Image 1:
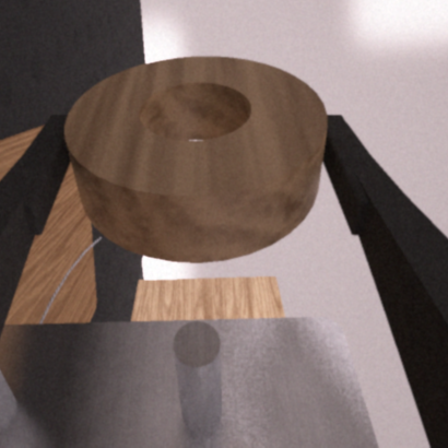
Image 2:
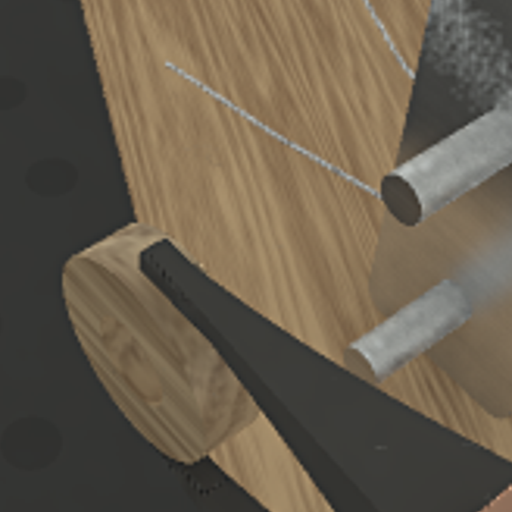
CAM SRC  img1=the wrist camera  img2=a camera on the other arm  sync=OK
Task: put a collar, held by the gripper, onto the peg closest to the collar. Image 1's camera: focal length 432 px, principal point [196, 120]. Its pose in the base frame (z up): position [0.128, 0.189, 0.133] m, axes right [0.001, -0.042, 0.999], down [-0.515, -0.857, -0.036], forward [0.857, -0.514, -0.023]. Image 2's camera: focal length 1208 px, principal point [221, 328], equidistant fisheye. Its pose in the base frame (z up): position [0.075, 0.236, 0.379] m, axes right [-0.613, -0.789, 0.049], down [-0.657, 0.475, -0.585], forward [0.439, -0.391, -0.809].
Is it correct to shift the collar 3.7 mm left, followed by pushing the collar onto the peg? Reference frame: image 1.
Yes. It's already straight, so go ahead.
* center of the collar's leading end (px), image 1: [198, 169]
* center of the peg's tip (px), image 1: [196, 343]
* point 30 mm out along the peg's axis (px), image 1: [192, 289]
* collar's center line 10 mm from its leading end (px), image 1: [196, 136]
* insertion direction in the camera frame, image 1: [0.04, 0.84, 0.54]
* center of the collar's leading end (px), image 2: [187, 326]
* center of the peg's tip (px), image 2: [400, 200]
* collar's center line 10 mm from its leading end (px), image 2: [155, 345]
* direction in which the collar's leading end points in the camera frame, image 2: [0.77, -0.49, 0.40]
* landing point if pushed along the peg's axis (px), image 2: [402, 190]
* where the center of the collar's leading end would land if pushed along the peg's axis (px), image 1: [207, 342]
